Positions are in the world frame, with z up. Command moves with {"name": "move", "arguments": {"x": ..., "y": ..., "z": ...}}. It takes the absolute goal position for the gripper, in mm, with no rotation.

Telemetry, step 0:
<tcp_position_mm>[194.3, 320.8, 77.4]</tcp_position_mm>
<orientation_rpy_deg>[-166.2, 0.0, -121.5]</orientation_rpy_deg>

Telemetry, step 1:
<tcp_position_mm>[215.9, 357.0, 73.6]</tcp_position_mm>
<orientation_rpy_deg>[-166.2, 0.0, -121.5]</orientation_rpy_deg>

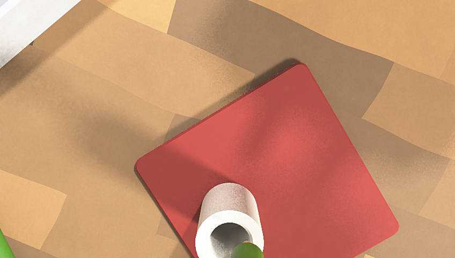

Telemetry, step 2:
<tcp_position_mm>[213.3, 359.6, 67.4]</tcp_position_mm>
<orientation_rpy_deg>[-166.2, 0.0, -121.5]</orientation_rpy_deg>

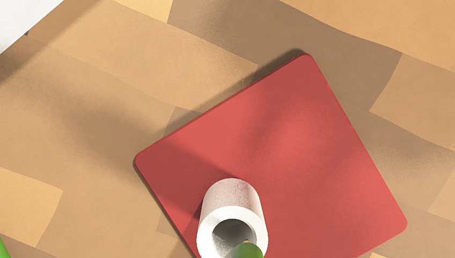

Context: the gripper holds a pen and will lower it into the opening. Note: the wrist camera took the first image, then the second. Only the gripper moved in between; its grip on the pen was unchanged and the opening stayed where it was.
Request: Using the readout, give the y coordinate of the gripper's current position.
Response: 359.6

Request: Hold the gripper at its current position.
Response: {"name": "move", "arguments": {"x": 213.3, "y": 359.6, "z": 67.4}}

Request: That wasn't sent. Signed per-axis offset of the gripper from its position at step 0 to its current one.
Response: [19.0, 38.8, -10.0]
